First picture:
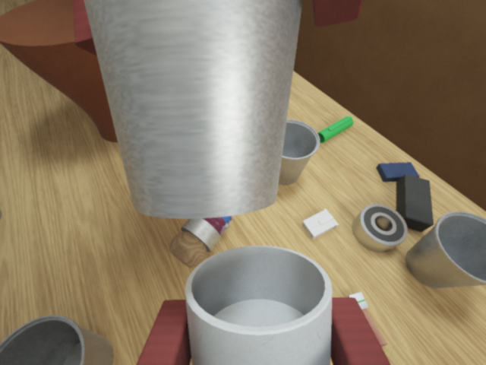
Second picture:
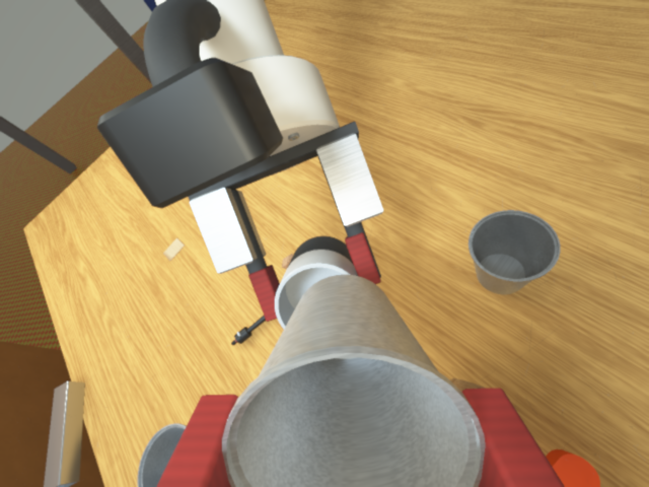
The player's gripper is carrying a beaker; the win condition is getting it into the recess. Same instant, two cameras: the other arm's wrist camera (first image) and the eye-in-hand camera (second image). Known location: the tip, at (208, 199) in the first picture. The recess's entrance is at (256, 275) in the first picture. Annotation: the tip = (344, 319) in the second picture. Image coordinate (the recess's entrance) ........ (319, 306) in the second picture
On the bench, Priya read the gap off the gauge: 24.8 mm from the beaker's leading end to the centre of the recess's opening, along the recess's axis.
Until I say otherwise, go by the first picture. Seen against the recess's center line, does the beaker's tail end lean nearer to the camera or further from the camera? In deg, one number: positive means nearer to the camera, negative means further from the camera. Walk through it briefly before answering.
Tip at (208, 199)
30 mm back along its center line: (203, 83)
If it were straight, that would be at (199, 82)
The difference has a component of 1.5 px further from the camera
At about 1.1 px/mm, that's 1.5 / 1.1 = 1.4 mm
Its tail end leans asin(1.4 / 30) = 3° that way, so its tip points nearer to the camera
Answer: -3
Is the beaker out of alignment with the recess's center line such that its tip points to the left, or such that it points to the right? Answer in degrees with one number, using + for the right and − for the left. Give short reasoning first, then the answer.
Tip at (208, 199)
30 mm back along its center line: (203, 83)
If it were straight, that would be at (199, 82)
The difference has a component of 3.0 px to the right
At about 3.99 px/mm, that's 3.0 / 3.99 = 0.8 mm
Its tail end leans asin(0.8 / 30) = 2° that way, so its tip points to the left
Answer: -2
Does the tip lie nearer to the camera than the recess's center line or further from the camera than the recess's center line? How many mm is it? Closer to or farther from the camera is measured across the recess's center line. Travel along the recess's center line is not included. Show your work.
The first picture: tip at (208, 199), recess at (256, 275)
The second picture: tip at (344, 319), recess at (319, 306)
Let g be the gap along the axis, d the offset away from the first picture's camera, and s the offset to the right in the first picture
s ≈ -12.7 mm
In the first picture it looks 19.4 mm out along the axis: 0.85 g + 0.53 d + 0.05 s = 19.4
In the second picture it looks 9.8 mm across the axis (right is positive): 0.54 d - 0.84 s = 9.8
Solving: g = 24.6 mm, d = -1.6 mm
Answer: Nearer, 1.6 mm
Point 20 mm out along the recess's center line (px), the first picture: (254, 211)
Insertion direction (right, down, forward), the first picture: [0.04, 0.98, 0.17]
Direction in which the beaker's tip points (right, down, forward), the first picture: [0.02, 0.99, 0.13]
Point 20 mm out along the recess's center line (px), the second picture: (317, 329)
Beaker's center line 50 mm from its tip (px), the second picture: (350, 438)
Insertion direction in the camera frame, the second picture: [0.03, -0.25, 0.97]
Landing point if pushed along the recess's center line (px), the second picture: (342, 292)
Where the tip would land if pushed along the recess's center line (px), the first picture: (214, 282)
